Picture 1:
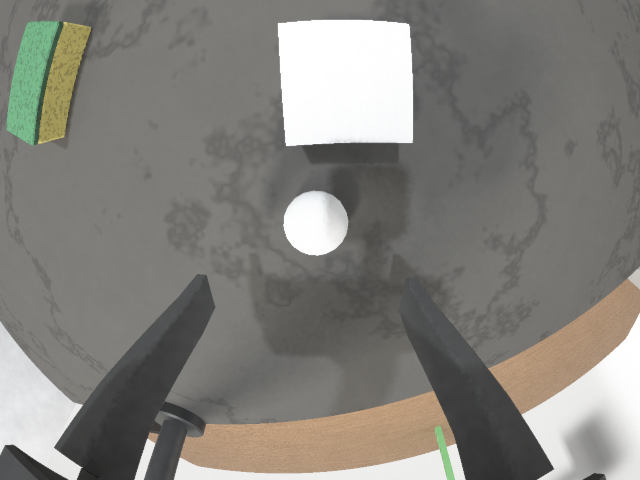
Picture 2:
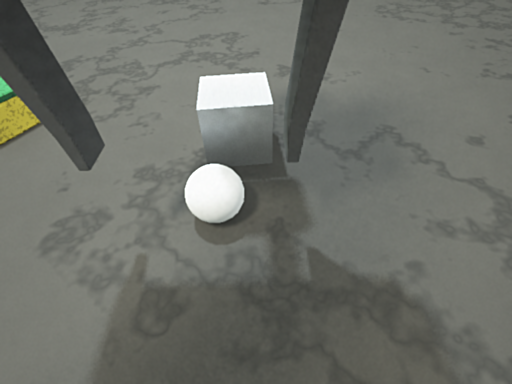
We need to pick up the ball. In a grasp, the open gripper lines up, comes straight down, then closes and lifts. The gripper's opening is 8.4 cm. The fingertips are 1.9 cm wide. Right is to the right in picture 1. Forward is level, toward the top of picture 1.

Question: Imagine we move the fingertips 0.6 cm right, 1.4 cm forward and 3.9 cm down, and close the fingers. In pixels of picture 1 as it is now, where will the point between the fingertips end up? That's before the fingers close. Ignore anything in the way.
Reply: (319, 228)

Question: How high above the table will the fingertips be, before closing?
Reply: 2.0 cm

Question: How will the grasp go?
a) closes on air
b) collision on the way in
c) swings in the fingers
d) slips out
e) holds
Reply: e
